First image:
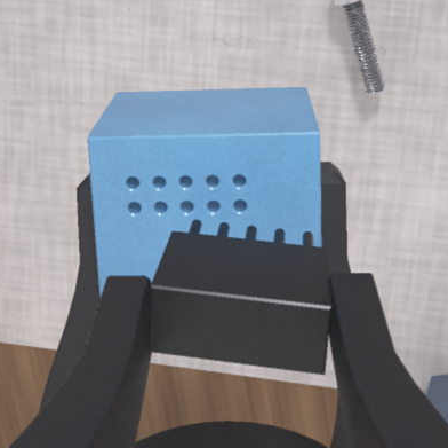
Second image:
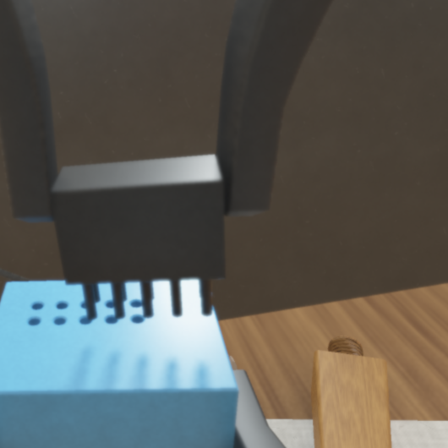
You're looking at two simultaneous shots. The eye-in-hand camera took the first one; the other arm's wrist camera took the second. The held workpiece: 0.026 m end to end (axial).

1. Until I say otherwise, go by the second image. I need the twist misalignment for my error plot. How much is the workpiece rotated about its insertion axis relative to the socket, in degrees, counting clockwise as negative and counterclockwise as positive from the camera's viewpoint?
-5°
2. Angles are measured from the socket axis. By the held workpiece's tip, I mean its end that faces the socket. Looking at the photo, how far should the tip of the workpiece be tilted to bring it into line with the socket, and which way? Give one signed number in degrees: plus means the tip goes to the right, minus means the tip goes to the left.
-5°
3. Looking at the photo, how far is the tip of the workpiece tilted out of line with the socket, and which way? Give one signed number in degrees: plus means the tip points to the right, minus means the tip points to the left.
5°
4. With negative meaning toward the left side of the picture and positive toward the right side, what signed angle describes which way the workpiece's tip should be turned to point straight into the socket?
-5°
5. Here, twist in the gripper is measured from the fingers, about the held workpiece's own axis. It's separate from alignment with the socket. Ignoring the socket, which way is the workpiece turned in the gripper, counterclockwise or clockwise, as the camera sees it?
It's turned clockwise in the gripper.
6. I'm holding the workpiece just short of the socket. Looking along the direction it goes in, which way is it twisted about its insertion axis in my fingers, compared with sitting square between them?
Clockwise
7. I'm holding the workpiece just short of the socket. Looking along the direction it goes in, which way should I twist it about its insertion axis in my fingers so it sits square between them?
Counterclockwise
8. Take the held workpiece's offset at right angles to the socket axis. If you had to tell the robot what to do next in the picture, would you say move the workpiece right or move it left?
I'd say move it left.
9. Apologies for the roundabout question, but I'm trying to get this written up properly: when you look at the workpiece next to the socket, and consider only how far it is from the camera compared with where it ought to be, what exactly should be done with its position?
Move it farther from the camera
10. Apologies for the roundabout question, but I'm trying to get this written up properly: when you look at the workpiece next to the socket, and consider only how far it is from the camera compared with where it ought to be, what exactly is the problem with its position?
It's too close to the camera
